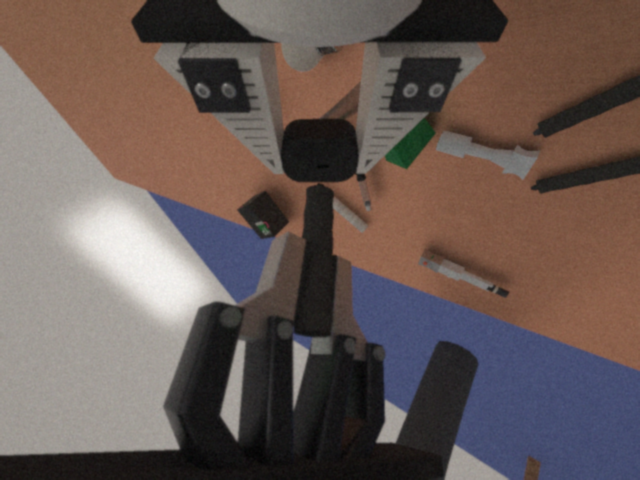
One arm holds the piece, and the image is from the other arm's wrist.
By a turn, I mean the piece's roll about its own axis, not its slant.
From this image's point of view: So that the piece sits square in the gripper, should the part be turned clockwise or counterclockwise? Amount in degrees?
Clockwise, 31 deg
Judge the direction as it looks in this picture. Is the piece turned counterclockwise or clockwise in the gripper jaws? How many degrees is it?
Counterclockwise, 31 deg
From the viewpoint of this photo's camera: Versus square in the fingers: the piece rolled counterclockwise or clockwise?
Counterclockwise
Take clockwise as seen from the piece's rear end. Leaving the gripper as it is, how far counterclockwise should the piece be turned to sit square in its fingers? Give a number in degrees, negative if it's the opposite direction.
-31
